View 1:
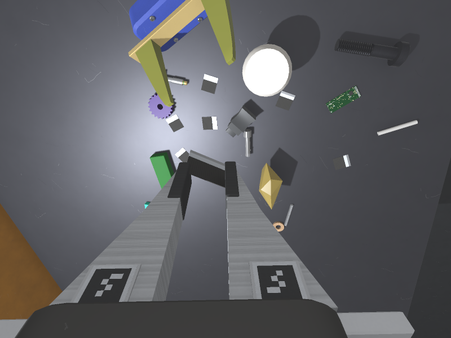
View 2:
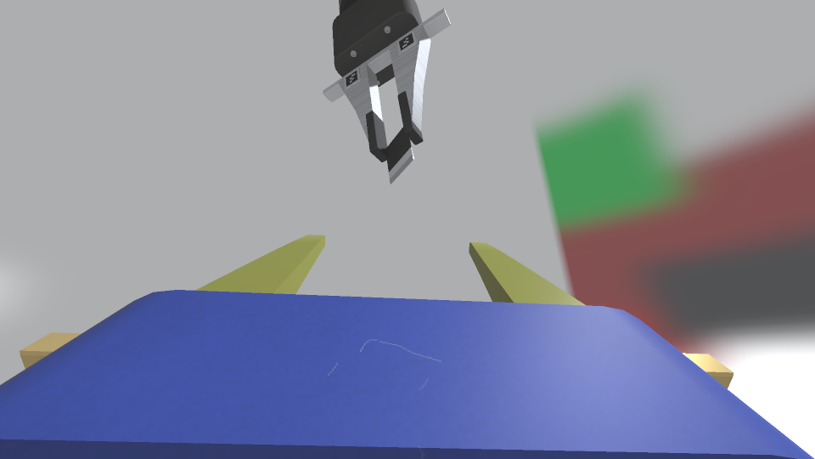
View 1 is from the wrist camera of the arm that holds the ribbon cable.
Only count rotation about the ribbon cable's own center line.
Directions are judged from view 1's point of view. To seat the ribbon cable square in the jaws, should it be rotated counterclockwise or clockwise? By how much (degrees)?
Counterclockwise, 26°
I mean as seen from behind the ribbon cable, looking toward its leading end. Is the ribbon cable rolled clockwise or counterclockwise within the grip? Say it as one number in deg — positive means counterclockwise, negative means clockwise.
-26
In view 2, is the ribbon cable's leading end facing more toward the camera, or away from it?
Toward
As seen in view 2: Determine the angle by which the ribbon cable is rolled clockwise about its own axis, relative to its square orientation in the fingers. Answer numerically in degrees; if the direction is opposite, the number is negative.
-26
